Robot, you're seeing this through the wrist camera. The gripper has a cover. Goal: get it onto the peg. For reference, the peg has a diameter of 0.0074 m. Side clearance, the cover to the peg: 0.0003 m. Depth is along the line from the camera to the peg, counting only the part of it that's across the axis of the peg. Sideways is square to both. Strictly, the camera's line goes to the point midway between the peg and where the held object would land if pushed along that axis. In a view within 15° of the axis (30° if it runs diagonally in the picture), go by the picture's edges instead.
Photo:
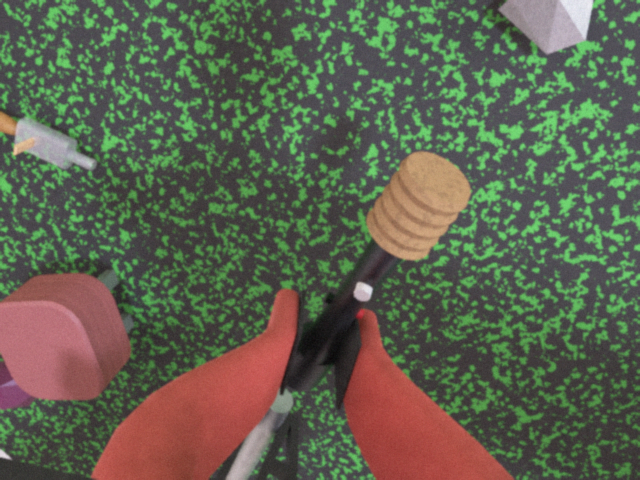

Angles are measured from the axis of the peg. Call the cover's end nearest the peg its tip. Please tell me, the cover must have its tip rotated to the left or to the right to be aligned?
To the right.

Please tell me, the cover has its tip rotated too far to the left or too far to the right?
Too far to the left.

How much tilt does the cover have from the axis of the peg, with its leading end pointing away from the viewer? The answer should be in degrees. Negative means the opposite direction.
-3.5

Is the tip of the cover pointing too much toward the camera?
Yes

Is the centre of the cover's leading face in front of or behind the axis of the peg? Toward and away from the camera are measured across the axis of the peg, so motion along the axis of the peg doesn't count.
In front
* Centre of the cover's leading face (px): [298, 370]
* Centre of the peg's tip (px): [280, 400]
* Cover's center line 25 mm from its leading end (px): [339, 314]
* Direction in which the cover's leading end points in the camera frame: [-0.38, 0.64, 0.67]
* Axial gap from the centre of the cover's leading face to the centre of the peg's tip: 19.7 mm
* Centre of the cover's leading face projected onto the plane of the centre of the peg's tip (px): [278, 404]
